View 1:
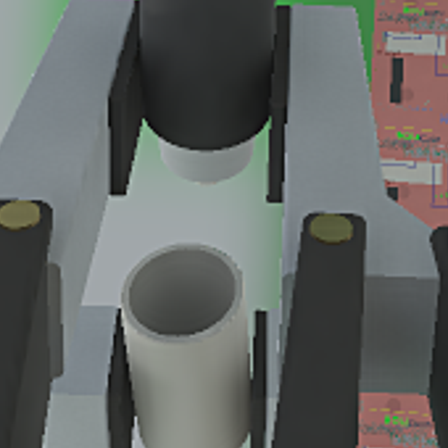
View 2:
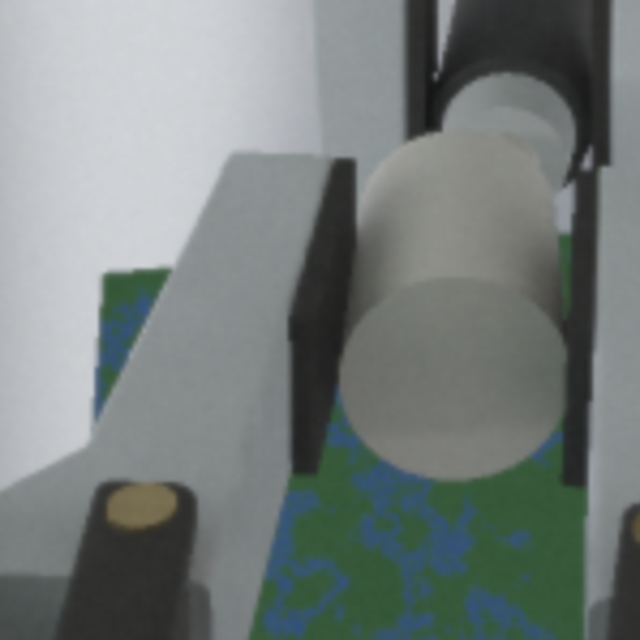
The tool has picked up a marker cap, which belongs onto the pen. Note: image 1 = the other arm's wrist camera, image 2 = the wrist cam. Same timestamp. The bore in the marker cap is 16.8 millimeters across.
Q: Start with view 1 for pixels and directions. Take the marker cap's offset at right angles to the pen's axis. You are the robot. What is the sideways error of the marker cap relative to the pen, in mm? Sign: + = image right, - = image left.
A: -3.8 mm

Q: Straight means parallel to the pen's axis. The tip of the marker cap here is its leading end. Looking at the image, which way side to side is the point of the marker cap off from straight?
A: Left

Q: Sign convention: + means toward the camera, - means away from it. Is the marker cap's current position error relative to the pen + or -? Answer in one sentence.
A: The error is +.

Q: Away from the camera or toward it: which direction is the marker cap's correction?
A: Away from the camera.

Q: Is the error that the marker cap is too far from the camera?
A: No
